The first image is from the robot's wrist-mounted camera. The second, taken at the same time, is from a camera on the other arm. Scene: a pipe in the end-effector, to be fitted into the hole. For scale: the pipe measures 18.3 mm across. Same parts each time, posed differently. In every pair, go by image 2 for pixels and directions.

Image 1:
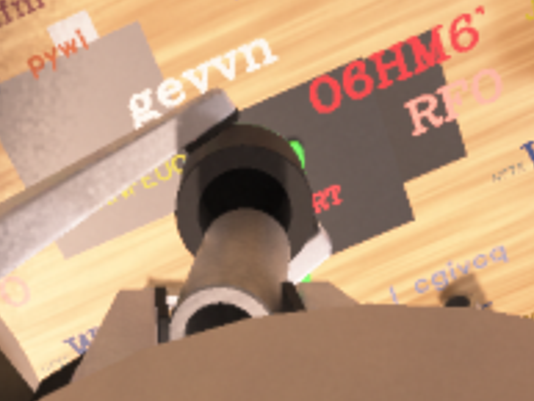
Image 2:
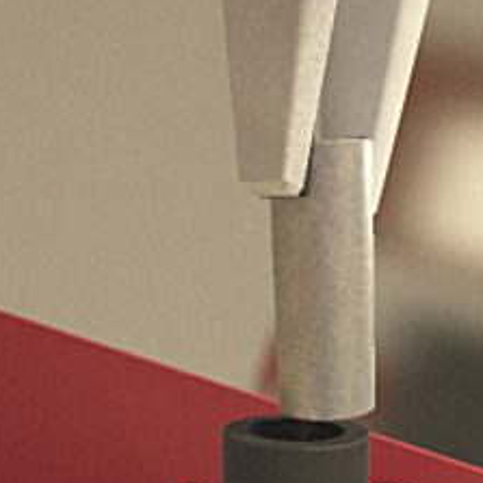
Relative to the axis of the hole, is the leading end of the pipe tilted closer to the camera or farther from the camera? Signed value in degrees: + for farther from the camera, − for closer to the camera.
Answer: 5
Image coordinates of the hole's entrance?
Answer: (295,429)
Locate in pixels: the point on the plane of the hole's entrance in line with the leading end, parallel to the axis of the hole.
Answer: (325,433)

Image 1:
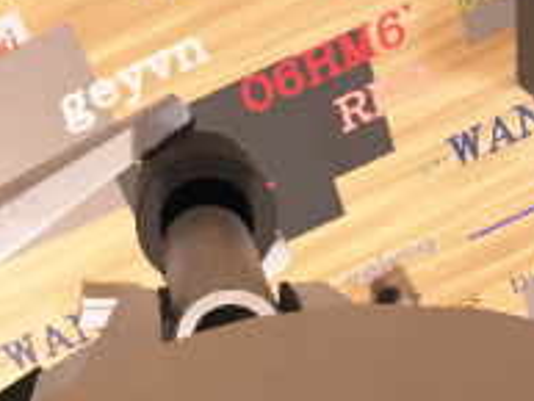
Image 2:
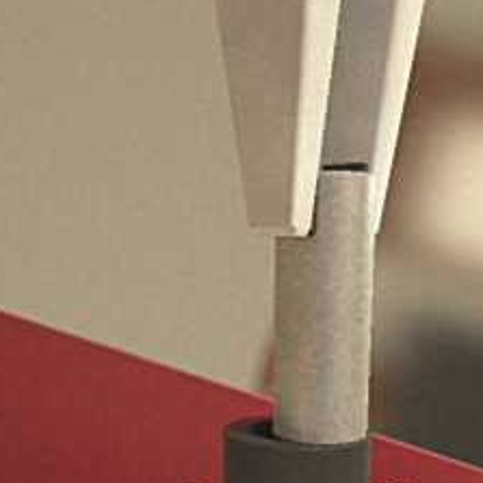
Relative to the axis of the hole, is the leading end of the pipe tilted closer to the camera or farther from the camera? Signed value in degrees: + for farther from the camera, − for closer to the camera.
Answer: 0
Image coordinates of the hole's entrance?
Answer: (295,429)
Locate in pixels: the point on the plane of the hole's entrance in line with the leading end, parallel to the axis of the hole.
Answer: (319,432)
